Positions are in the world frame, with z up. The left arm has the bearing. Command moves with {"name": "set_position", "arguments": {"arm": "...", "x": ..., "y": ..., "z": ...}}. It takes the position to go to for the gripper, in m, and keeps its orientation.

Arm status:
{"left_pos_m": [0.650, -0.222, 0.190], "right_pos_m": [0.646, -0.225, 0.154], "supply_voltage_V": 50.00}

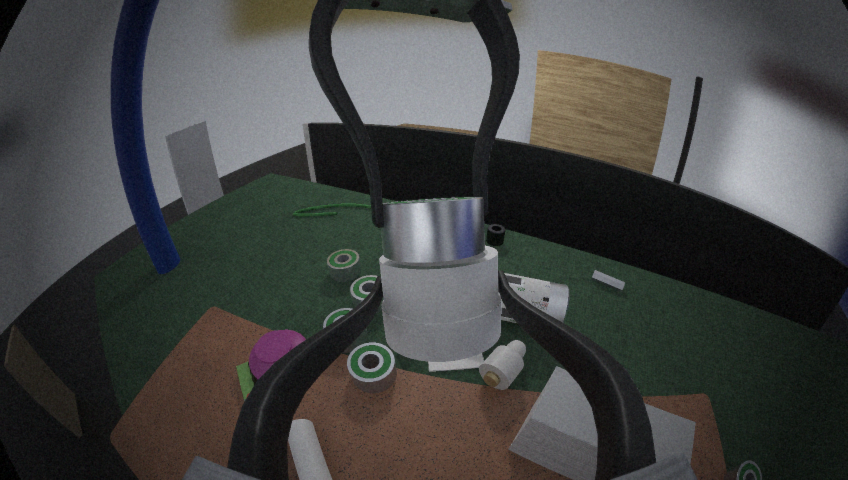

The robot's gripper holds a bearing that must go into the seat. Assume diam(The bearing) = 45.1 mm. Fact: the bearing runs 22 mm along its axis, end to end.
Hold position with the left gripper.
{"name": "set_position", "arguments": {"arm": "left", "x": 0.650, "y": -0.222, "z": 0.190}}
